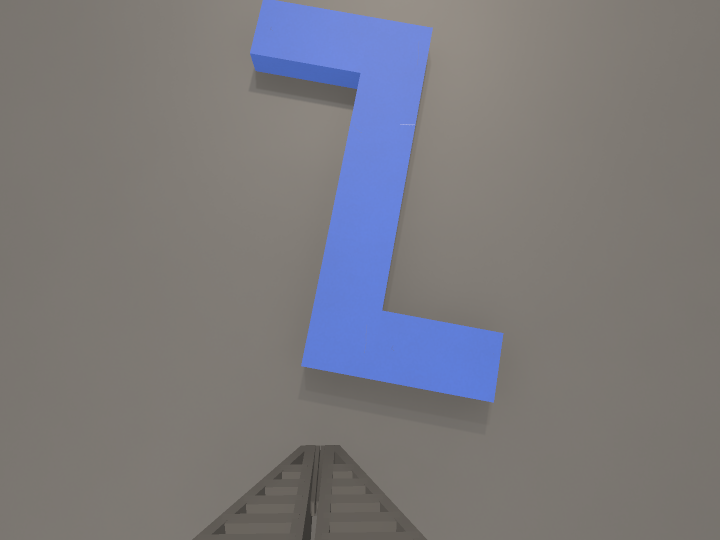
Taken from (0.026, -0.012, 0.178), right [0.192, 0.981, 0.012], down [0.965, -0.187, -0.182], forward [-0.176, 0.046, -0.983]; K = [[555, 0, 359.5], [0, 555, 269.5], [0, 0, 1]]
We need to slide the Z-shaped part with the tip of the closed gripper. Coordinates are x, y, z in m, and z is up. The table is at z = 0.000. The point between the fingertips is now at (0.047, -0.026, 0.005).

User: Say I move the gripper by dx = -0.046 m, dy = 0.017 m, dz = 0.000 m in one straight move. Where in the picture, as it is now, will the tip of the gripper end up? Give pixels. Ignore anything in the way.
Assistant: (347, 292)

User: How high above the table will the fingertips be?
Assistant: 0.005 m

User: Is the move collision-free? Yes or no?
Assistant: No

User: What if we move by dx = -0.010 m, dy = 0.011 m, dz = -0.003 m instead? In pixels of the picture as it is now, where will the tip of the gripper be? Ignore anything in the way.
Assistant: (351, 410)

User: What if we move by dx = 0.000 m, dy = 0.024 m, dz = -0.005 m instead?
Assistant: (398, 433)
